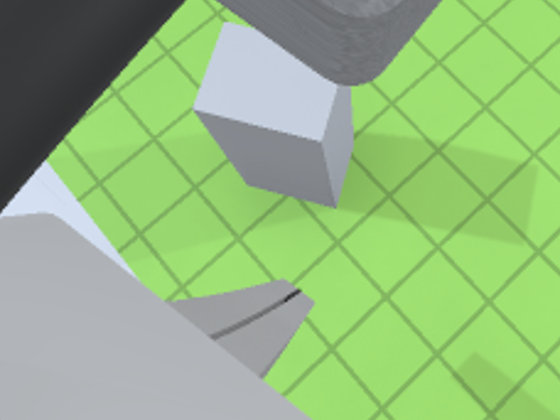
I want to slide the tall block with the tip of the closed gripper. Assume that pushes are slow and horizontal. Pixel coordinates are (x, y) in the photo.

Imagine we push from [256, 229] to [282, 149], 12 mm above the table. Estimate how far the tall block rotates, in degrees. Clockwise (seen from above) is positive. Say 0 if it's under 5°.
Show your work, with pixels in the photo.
In the photo, it goes mostly up.
The center of mass is at [289, 129]. Projected to the push's height, it's at [299, 157].
The push's line passes left of the center of mass.
Pushing up, left of the center of mass, turns it clockwise.
Answer: 38
